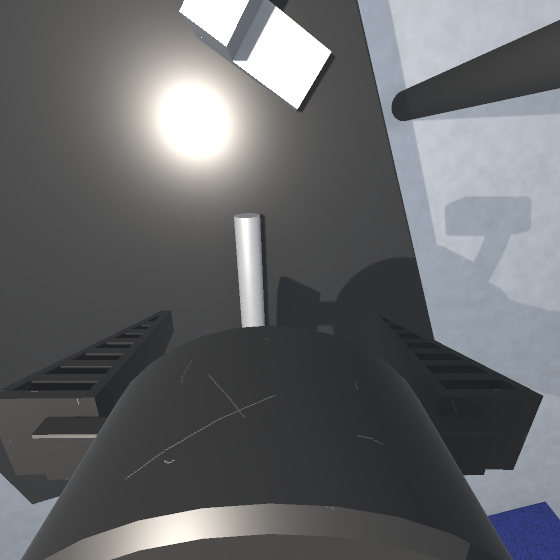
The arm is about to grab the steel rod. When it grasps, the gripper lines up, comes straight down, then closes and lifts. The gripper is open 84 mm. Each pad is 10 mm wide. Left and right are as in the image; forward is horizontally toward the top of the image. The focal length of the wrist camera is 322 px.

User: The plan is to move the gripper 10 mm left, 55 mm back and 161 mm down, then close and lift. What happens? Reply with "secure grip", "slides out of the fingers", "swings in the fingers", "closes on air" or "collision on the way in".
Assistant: secure grip

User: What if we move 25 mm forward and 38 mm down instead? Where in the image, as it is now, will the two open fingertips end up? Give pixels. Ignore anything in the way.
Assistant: (187, 241) and (352, 243)

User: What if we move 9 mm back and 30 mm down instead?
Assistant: (190, 308) and (350, 308)

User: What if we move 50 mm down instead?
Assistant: (197, 277) and (343, 278)

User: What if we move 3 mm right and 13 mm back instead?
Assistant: (182, 346) and (370, 346)
